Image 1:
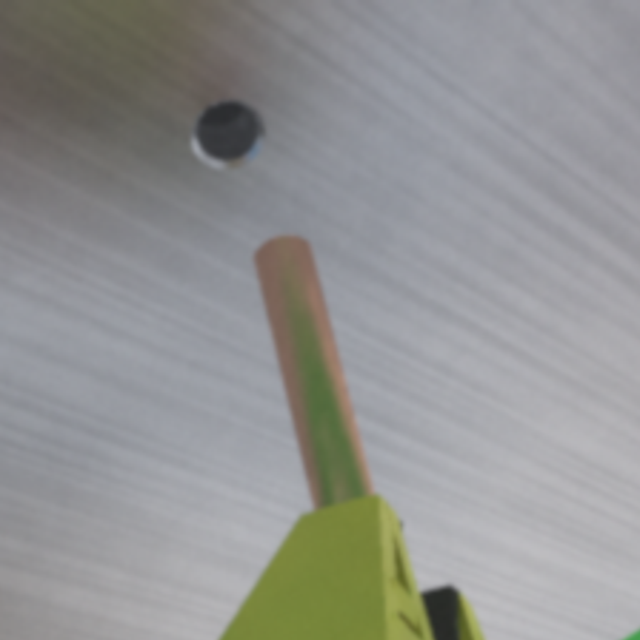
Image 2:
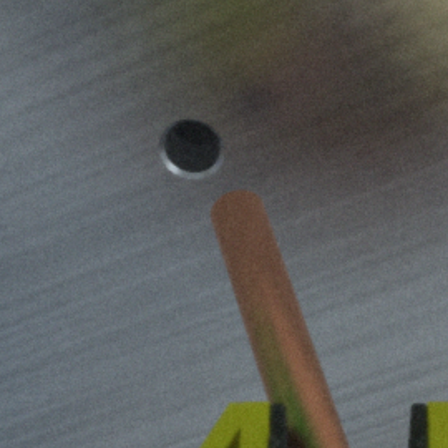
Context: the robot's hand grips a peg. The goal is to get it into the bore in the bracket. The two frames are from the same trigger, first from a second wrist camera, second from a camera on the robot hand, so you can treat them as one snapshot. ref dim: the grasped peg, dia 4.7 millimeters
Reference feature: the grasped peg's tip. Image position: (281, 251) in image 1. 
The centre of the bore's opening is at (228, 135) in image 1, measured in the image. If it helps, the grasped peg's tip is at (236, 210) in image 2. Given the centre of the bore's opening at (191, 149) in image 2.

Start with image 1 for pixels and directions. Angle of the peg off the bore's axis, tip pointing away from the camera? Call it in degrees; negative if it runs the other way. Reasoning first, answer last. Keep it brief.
If it were straight, the peg would be seen about 37° from end-on
It's seen about 55° from end-on
Its rear end leans 55 - 37 = 18° further from the camera, so its tip points nearer to the camera
Answer: -18
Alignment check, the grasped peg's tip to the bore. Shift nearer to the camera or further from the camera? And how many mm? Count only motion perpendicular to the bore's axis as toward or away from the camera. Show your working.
Image 1: tip at (281, 251), bore at (228, 135)
Image 2: tip at (236, 210), bore at (191, 149)
Let g be the gap along the axis, d the offset away from image 1's camera, and s the offset to the right in image 1
s ≈ 1.0 mm
In image 1 it looks 9.0 mm out along the axis: 0.54 g + 0.84 d - 0.01 s = 9.0
In image 2 it looks 4.5 mm across the axis (right is positive): 1.0 d + 0.01 s = 4.5
Solving: g = 9.7 mm, d = 4.5 mm
Answer: 4.5 mm nearer
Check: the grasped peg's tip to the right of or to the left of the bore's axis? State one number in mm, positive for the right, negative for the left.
1.0
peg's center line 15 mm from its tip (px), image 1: (324, 420)
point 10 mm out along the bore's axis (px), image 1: (253, 210)
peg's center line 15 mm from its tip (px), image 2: (278, 334)
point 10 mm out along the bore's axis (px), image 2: (181, 210)
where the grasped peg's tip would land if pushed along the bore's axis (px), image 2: (243, 151)
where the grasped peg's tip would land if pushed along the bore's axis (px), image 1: (256, 179)
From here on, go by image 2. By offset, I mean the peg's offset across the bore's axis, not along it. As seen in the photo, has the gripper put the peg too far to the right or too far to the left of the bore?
It has put it too far to the right.
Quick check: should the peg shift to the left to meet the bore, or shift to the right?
It should shift to the left.
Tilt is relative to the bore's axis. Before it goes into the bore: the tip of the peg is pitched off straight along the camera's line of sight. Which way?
Toward the lens
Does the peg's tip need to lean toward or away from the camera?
It needs to lean away from the camera.
